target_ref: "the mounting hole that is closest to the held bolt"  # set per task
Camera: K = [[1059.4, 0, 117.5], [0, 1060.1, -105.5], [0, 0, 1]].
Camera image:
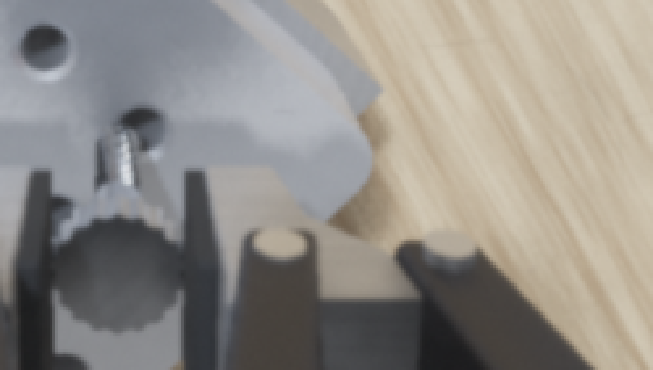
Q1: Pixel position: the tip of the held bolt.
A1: (117, 143)
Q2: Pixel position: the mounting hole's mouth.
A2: (141, 133)
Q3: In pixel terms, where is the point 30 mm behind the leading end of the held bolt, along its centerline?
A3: (117, 269)
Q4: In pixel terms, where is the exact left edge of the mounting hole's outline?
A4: (117, 134)
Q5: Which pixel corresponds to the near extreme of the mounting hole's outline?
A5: (140, 110)
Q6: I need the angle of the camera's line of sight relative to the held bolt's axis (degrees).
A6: 26°
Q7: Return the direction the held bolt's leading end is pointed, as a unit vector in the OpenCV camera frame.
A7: [0.00, -0.22, 0.97]
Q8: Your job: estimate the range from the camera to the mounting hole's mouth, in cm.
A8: 14.9 cm
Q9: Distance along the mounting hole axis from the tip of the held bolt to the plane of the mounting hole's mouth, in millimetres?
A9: 2.0 mm
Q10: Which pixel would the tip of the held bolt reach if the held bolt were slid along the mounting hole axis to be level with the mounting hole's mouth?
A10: (117, 136)
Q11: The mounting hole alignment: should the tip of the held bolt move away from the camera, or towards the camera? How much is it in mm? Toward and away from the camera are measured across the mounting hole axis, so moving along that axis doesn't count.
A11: Towards, 0.3 mm
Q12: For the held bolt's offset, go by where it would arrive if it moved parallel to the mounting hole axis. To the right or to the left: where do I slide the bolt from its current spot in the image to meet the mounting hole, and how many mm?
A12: To the right, 3.3 mm
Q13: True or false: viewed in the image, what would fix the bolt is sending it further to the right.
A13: True
